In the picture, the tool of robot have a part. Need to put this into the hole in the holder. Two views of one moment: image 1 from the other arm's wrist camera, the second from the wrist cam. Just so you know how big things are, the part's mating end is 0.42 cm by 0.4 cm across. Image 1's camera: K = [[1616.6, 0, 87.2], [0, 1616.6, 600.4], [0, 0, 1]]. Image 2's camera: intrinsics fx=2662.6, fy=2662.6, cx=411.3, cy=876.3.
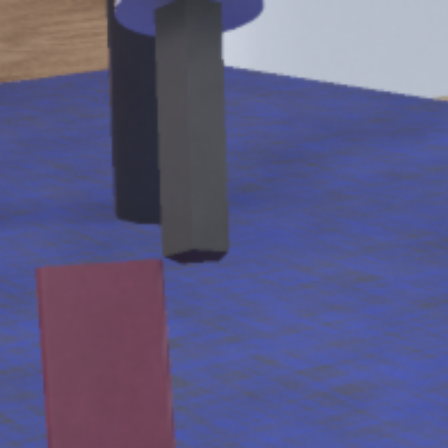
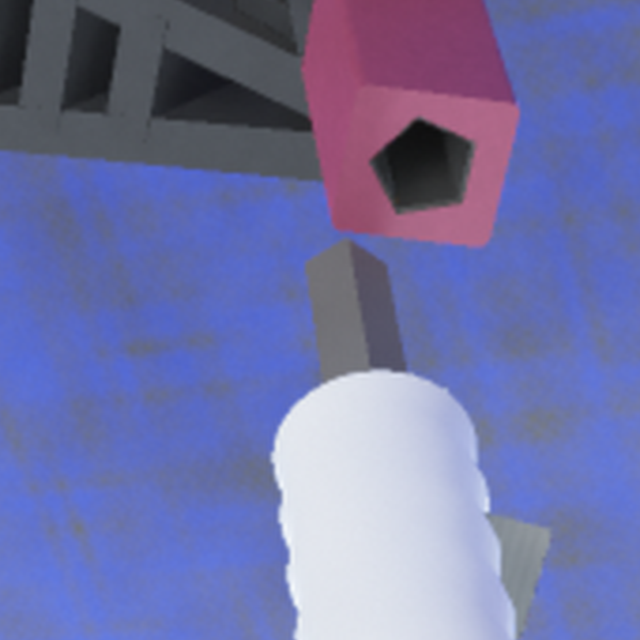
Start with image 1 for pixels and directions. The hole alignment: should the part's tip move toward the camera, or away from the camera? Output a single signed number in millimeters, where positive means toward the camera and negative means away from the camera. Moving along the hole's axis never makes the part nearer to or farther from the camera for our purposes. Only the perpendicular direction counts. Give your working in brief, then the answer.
Image 1: tip at (197, 256), hole at (98, 277)
Image 2: tip at (344, 272), hole at (424, 167)
Let g be the gap along the axis, d the offset away from image 1's camera, and s the offset to the right in image 1
s ≈ 6.3 mm
In image 1 it looks 0.8 mm out along the axis: 0.98 g - 0.21 d + 0.01 s = 0.8
In image 2 it looks -5.2 mm across the axis (right is positive): 0.88 d - 0.47 s = -5.2
Solving: g = 0.2 mm, d = -2.5 mm
=> -2.5

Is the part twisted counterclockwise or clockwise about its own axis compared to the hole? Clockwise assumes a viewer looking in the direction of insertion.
Clockwise

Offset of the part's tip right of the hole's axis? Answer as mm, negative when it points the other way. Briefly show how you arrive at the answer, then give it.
Tip at (197, 256), hole at (98, 277)
Gap along the axis ≈ 0.2 mm
Pushed straight in, it lands at (197, 260)
Its miss has a component of 100.2 px right
Scale that way ≈ 16.0 px/mm
Offset = 100.2 / 16.0 = 6.3 mm
=> 6.3

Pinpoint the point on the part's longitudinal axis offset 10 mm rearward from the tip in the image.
(191, 95)

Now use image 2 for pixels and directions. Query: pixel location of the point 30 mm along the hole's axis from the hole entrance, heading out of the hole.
(515, 525)

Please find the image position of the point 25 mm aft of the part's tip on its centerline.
(398, 587)

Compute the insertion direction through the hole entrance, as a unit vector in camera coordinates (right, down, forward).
[-0.12, -0.68, 0.72]

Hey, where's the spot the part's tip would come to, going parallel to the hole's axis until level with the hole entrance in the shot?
(343, 270)

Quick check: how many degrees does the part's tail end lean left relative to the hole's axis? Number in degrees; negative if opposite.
1
